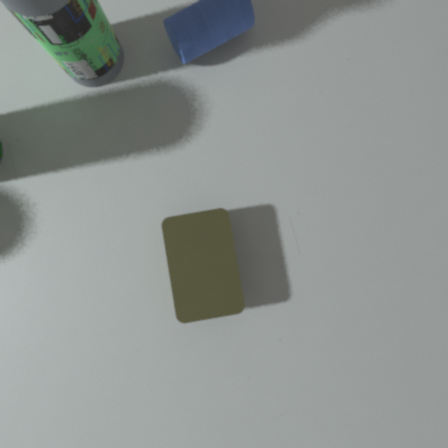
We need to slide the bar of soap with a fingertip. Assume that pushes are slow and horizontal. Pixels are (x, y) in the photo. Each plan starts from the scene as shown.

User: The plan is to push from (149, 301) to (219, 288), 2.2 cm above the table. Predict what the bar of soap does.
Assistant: It slides, and turns counterclockwise by about 40° (seen from above).

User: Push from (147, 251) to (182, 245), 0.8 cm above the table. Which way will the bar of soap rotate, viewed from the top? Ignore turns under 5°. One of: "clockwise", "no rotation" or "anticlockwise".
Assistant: clockwise

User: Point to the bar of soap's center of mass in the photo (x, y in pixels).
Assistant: (203, 264)
